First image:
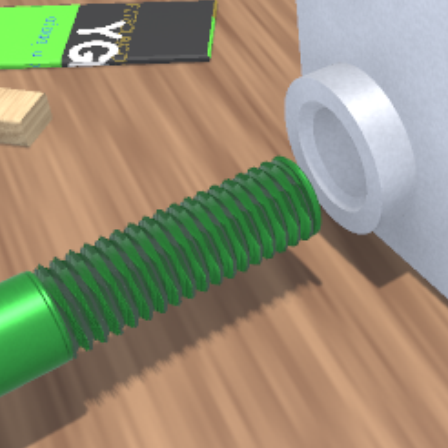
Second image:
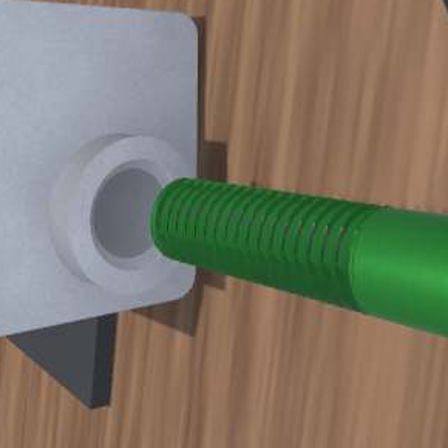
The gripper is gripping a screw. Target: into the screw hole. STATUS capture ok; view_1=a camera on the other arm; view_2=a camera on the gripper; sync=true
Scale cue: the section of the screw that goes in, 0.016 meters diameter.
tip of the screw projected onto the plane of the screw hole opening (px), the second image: (158, 213)

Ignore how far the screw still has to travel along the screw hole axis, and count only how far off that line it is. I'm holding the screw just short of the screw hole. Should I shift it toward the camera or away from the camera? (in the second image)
I should shift it toward the camera.

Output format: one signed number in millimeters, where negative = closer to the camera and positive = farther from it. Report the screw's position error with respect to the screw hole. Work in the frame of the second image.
5
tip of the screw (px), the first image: (298, 195)
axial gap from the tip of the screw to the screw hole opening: 0.7 cm
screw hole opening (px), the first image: (331, 157)
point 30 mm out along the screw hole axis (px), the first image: (179, 227)
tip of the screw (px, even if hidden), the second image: (181, 218)

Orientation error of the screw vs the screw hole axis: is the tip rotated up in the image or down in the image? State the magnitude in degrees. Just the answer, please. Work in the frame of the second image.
down, 1°
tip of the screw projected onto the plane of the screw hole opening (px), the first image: (331, 179)
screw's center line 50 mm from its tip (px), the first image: (25, 326)
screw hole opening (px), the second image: (137, 214)
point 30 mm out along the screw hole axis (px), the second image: (245, 241)
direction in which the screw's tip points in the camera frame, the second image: [-0.61, 0.02, 0.79]

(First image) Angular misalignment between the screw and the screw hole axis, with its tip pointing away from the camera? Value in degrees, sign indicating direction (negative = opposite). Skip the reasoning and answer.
1

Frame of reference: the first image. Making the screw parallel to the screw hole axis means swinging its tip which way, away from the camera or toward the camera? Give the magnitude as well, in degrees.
toward, 1°
